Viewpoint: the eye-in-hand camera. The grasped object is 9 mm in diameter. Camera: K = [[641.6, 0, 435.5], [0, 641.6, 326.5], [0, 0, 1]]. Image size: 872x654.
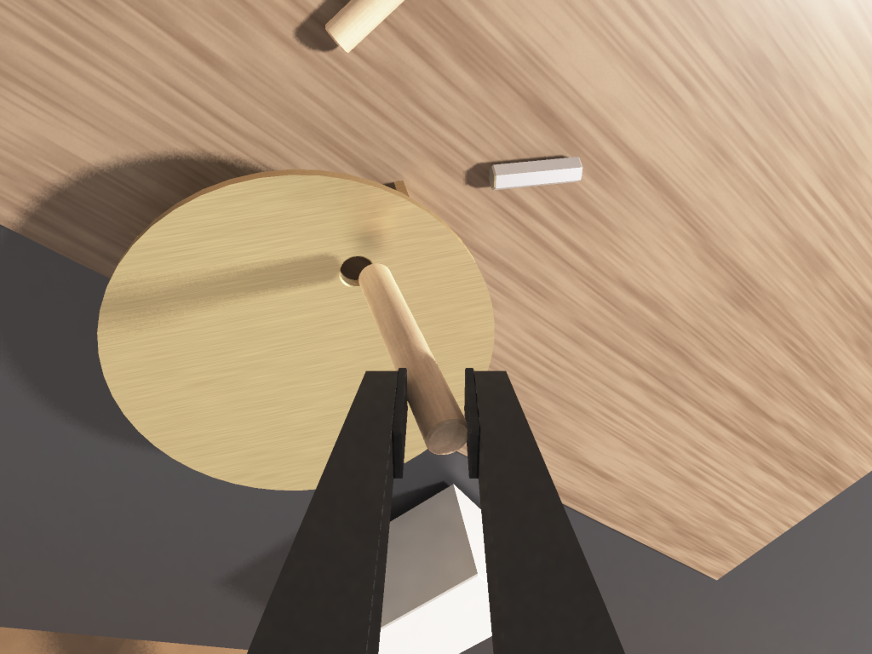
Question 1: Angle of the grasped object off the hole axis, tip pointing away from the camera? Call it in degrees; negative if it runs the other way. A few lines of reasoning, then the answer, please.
Tip at [374, 277]
50 mm back along its center line: [425, 388]
If it were straight, that would be at [400, 396]
The difference has a component of 1.8 px nearer to the camera
At about 3.59 px/mm, that's 1.8 / 3.59 = 0.5 mm
Its rear end leans asin(0.5 / 50) = 1° that way, so its tip points further from the camera
Answer: +1
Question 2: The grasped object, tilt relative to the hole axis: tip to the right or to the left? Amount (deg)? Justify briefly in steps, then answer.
Tip at [374, 277]
50 mm back along its center line: [425, 388]
If it were straight, that would be at [400, 396]
The difference has a component of 26.4 px to the right
At about 4.75 px/mm, that's 26.4 / 4.75 = 5.6 mm
Its rear end leans asin(5.6 / 50) = 6° that way, so its tip points to the left
Answer: 6° left
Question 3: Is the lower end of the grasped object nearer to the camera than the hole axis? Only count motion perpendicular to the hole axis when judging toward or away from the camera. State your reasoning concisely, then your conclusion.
Tip at [374, 277], hole at [357, 272]
Gap along the axis ≈ 10.6 mm
Pushed straight in, it lands at [370, 259]
Its miss has a component of 10.6 px nearer to the camera
Scale that way ≈ 3.05 px/mm
Offset = 10.6 / 3.05 = 3.5 mm
Answer: yes
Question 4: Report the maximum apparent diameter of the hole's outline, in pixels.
34
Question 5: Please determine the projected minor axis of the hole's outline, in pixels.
29
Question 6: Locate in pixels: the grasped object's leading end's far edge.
[376, 289]
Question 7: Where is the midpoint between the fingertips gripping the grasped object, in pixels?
[435, 388]
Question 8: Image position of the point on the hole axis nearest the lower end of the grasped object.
[360, 291]
